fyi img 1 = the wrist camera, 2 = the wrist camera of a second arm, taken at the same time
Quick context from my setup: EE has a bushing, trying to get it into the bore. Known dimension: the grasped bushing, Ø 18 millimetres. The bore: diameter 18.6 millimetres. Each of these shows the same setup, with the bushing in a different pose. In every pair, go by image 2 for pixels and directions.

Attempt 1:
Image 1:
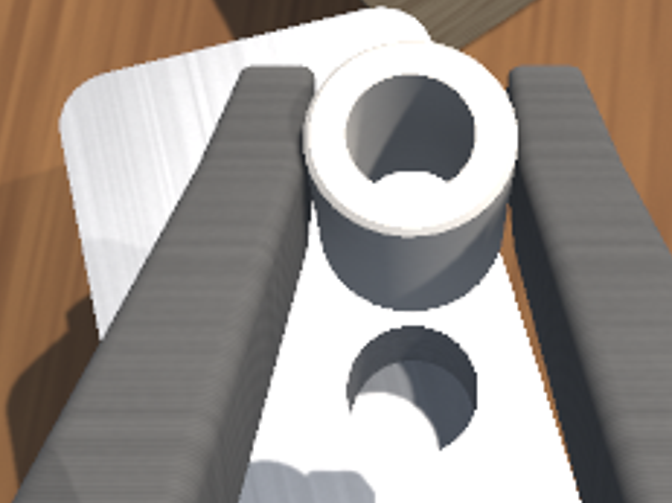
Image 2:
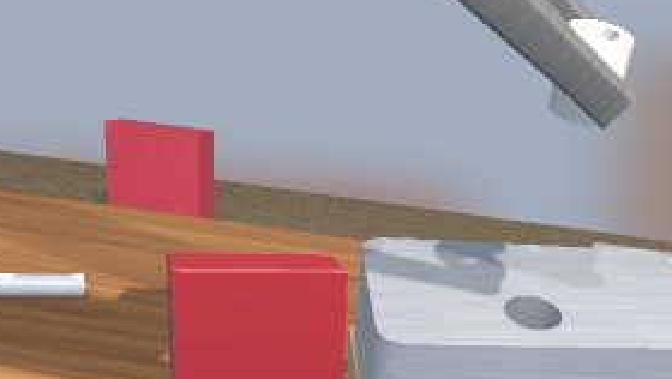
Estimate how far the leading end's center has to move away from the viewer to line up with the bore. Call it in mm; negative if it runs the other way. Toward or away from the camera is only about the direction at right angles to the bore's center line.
0
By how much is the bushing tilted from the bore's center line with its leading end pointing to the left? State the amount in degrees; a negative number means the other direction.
0
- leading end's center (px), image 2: (580, 112)
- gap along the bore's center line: 66 mm

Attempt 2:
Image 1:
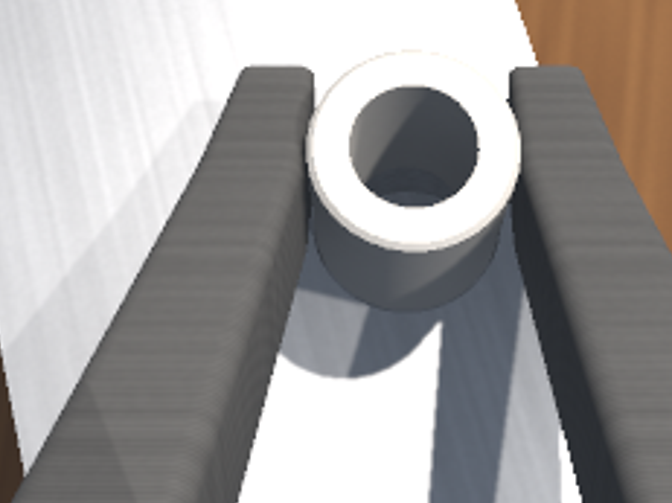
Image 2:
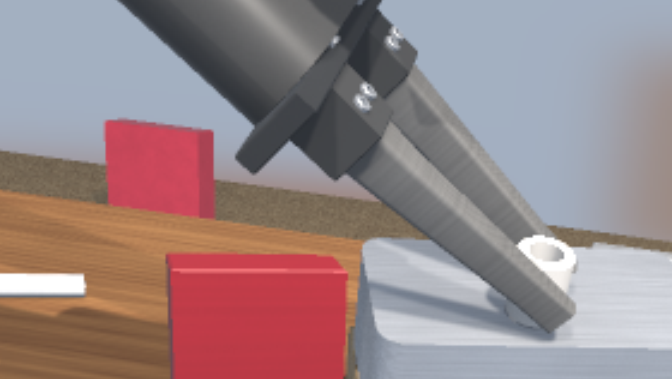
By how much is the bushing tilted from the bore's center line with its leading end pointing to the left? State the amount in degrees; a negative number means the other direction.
0
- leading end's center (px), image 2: (533, 309)
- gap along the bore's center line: 1 mm

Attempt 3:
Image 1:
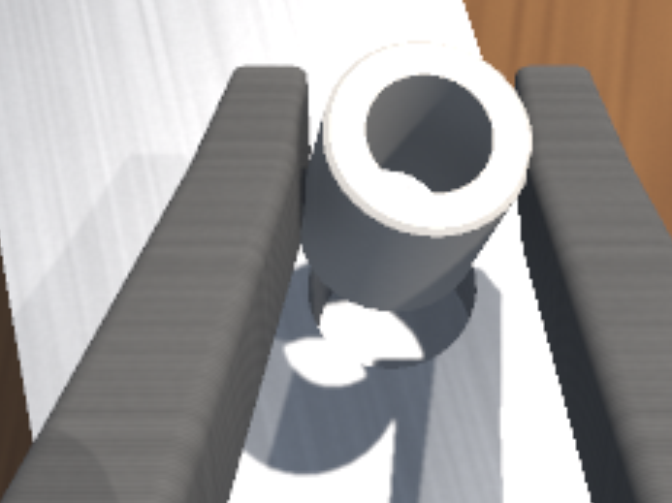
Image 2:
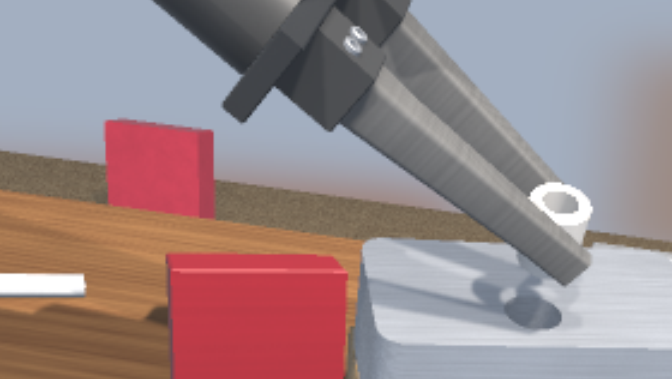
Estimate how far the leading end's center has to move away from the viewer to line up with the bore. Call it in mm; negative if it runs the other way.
0
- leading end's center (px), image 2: (545, 258)
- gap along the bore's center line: 20 mm
